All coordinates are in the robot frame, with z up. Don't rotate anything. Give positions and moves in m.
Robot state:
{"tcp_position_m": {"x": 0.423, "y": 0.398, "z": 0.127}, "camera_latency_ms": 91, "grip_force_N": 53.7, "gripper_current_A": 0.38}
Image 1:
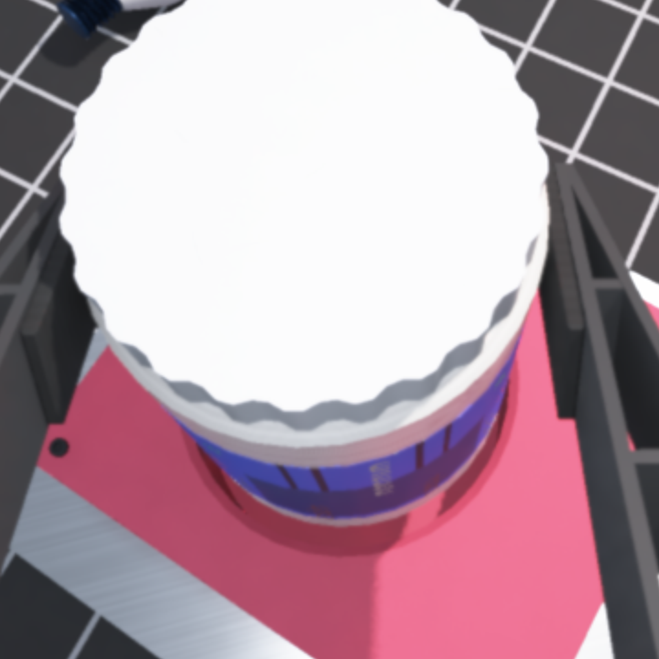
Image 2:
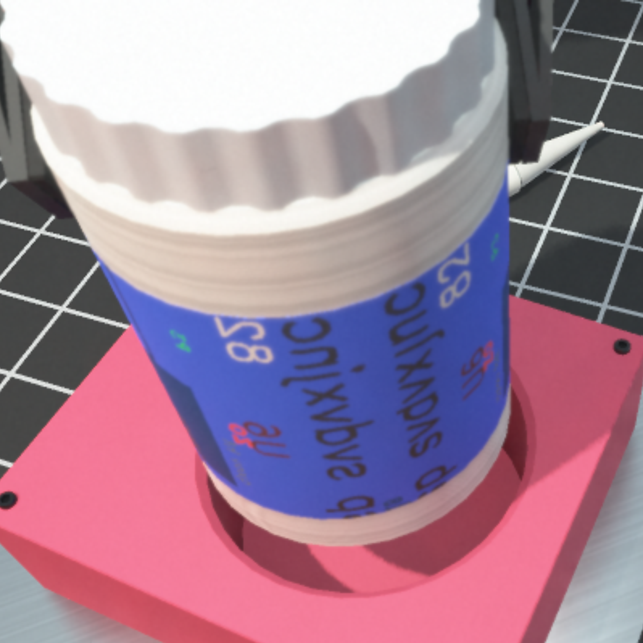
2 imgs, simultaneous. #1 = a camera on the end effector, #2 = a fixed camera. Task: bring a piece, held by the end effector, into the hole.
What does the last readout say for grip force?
53.7 N

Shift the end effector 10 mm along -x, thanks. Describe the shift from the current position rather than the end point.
{"x": -0.010, "y": 0.000, "z": 0.000}
